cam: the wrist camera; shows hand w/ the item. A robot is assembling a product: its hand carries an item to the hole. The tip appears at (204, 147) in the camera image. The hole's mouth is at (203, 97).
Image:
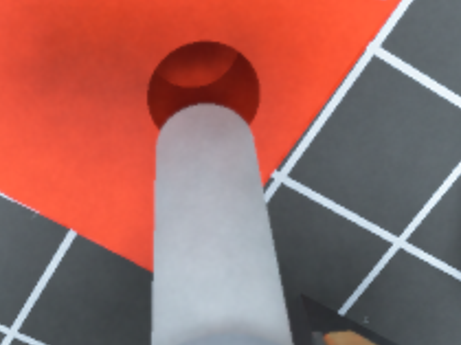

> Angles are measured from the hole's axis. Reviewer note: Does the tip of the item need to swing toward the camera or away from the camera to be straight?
The tip needs to swing 2° away from the camera.

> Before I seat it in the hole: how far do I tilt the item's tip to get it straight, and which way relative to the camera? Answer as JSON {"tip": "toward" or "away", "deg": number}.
{"tip": "away", "deg": 2}

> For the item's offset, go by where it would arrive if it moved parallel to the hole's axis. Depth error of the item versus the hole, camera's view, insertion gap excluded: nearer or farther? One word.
farther

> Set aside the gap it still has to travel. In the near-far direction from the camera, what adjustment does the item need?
Move it nearer the camera.

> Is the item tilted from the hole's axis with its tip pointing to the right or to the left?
Right

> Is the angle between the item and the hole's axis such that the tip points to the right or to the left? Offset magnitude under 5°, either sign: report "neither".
neither

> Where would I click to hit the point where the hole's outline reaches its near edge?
(193, 42)

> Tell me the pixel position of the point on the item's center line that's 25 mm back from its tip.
(211, 224)

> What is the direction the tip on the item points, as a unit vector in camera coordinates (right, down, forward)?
[0.01, -0.56, 0.83]

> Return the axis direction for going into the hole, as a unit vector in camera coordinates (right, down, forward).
[-0.03, -0.51, 0.86]

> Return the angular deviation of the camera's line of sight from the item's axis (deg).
26

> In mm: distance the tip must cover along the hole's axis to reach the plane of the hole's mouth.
1.7 mm

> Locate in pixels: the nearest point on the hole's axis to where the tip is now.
(204, 100)

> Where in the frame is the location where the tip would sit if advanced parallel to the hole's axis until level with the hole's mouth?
(204, 143)
